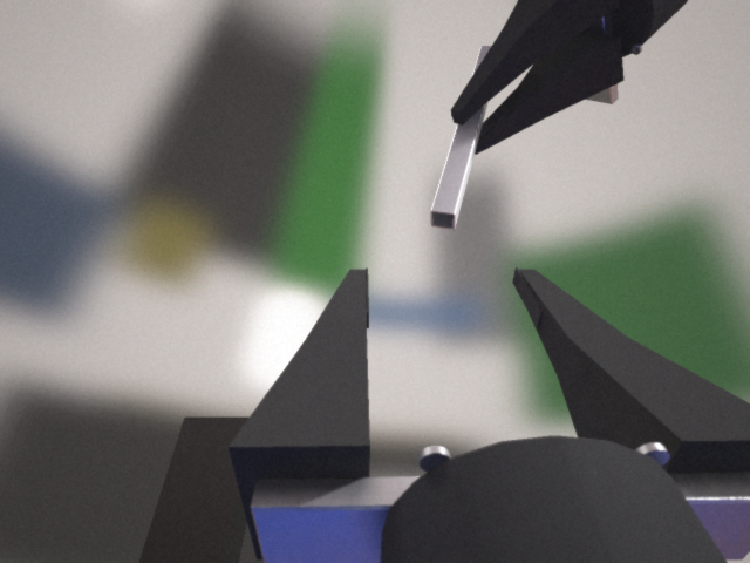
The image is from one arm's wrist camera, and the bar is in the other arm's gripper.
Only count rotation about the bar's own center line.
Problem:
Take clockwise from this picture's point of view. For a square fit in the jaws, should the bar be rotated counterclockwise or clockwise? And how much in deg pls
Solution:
21° counterclockwise
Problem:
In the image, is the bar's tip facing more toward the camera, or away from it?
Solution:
Toward
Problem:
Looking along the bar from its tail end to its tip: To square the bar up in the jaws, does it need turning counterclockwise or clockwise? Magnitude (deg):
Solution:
21° clockwise
